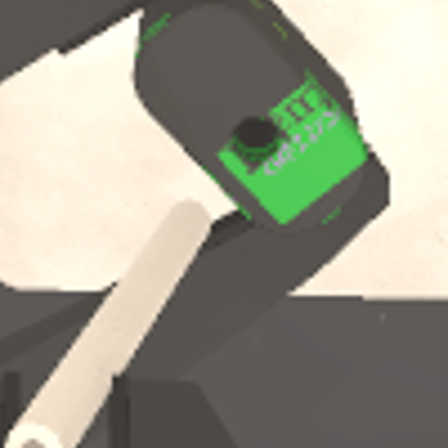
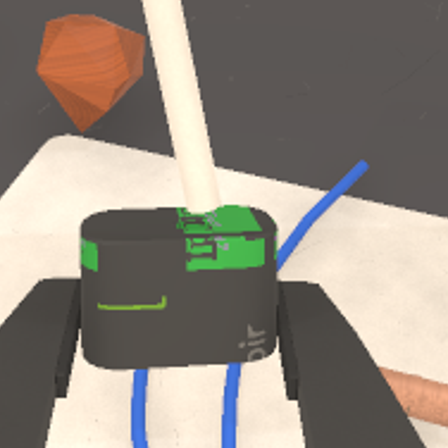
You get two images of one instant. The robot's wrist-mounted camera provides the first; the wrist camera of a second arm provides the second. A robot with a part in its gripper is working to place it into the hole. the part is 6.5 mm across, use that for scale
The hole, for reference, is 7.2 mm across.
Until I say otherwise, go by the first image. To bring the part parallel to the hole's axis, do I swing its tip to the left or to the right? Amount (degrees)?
left, 12°
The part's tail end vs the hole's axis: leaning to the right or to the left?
left
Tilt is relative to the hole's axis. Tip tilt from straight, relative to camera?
6° away from the camera.
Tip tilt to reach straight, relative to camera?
6° toward the camera.
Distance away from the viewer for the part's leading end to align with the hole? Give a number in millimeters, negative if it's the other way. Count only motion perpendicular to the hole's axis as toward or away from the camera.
-9.1
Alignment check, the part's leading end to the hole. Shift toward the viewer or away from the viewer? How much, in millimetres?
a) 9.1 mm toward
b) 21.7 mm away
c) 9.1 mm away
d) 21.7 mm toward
a
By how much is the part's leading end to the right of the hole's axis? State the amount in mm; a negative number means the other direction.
-10.2
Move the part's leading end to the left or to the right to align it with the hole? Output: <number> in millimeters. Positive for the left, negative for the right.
-10.2
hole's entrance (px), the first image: (256, 141)
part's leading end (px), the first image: (189, 221)
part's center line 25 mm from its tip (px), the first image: (147, 284)
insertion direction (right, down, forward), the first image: [0.06, -0.27, 0.96]
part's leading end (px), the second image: (204, 205)
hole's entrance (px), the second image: (193, 223)
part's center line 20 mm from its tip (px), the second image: (182, 103)
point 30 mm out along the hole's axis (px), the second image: (193, 75)
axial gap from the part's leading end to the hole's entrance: 8.0 mm
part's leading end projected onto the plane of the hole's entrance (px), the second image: (203, 247)
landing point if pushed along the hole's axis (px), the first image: (190, 198)
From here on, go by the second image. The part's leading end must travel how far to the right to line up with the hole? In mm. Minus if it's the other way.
-2.1
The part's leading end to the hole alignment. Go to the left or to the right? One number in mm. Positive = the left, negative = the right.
2.1
